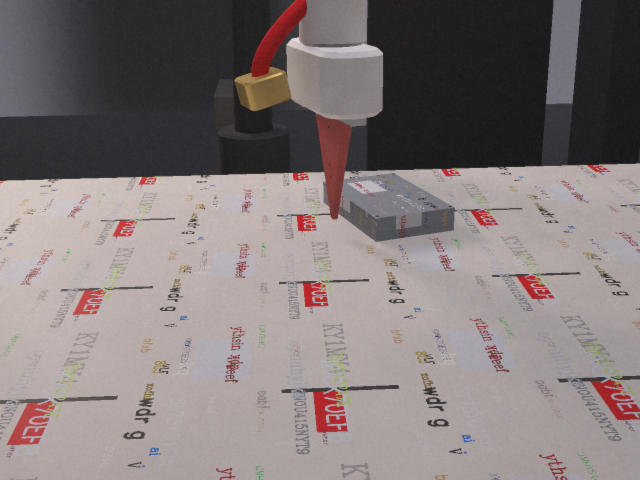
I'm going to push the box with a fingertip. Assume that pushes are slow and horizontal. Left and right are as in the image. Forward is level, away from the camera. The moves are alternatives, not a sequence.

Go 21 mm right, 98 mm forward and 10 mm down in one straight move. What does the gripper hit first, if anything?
The box

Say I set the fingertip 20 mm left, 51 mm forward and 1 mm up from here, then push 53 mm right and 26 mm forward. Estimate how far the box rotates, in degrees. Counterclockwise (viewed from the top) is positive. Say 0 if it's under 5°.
-22

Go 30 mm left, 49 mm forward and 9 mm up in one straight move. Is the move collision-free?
Yes

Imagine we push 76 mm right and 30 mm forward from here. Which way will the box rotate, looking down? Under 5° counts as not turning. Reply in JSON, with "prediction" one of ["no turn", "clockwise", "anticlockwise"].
{"prediction": "anticlockwise"}

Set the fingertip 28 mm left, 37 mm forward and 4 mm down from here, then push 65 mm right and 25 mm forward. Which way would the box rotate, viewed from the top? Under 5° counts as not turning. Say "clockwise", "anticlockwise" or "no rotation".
clockwise

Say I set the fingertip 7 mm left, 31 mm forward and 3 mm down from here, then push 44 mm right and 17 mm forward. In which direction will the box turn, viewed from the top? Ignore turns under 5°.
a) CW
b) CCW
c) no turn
c

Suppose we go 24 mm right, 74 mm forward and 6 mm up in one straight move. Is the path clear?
No.

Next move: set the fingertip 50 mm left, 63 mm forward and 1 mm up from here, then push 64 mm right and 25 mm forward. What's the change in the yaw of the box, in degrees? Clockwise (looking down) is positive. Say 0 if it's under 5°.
13

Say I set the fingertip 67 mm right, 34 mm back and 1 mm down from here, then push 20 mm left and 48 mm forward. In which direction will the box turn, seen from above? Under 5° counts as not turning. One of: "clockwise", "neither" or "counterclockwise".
clockwise

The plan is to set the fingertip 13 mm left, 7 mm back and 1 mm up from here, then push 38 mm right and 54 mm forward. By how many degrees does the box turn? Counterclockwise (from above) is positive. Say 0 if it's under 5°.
-9

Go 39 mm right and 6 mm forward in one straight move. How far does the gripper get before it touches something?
About 25 mm
